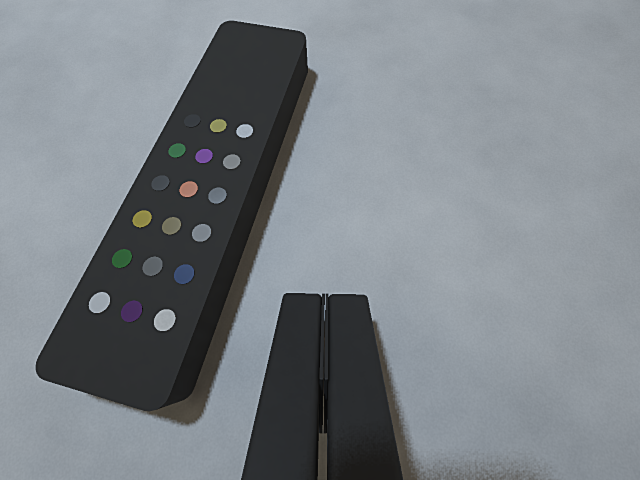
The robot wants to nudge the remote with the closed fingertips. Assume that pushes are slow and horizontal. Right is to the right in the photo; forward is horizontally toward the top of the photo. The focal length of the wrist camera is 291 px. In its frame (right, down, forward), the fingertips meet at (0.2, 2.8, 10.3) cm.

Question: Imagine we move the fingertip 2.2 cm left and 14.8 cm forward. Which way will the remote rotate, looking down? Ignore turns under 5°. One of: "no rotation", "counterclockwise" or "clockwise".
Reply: counterclockwise
